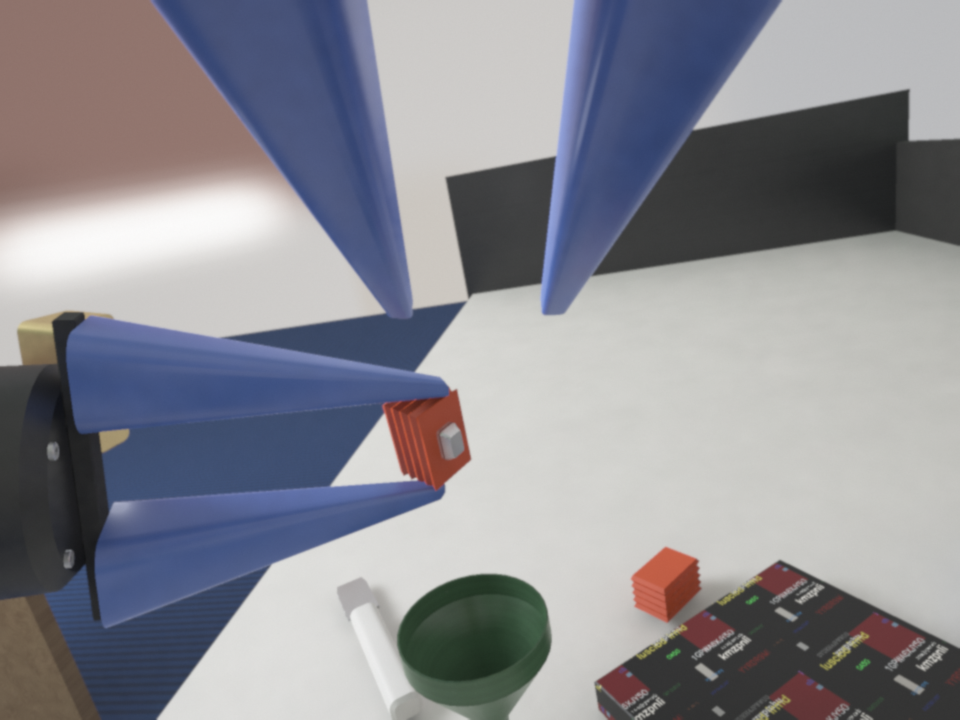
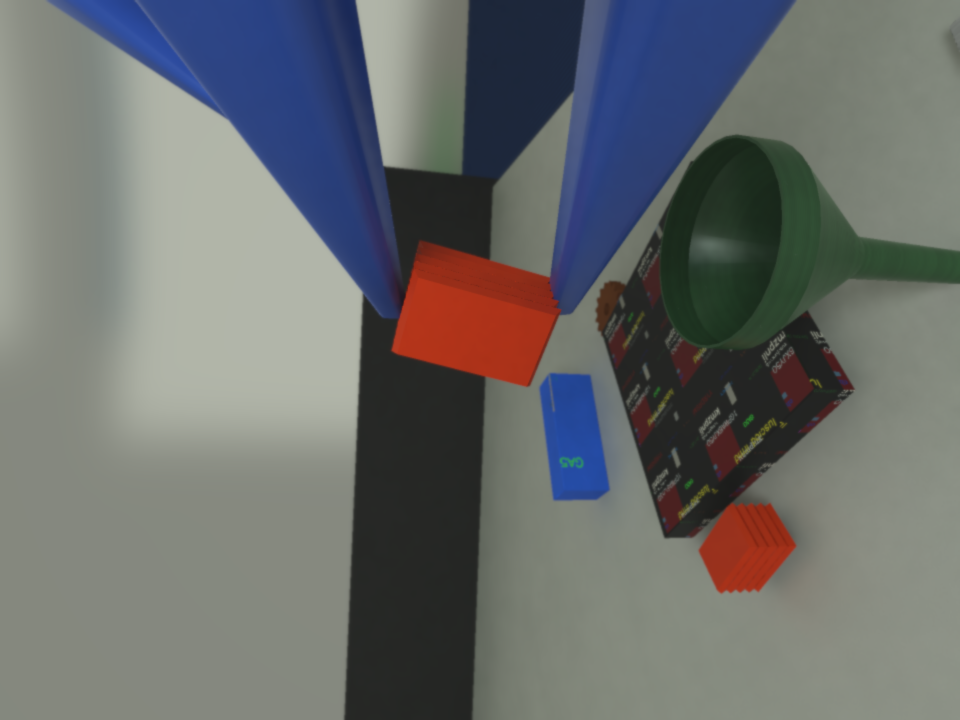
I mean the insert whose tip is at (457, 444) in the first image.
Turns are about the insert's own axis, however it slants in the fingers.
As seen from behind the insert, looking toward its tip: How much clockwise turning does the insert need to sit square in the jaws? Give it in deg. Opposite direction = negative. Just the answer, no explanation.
-18
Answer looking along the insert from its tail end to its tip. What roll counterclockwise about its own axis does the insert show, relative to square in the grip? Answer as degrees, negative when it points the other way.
-18
